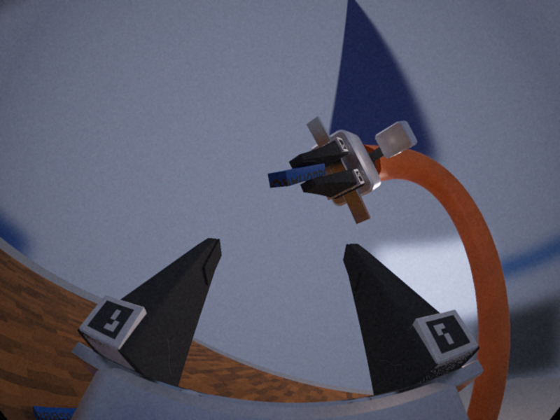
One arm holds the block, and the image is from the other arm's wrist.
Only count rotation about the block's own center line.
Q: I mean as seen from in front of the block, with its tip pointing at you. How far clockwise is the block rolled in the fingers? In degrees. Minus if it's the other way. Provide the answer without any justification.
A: +21
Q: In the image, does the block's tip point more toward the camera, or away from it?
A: toward
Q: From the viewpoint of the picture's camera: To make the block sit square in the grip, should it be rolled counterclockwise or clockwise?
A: counterclockwise
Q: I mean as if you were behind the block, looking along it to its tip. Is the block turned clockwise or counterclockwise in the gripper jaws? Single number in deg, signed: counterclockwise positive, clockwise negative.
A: +21
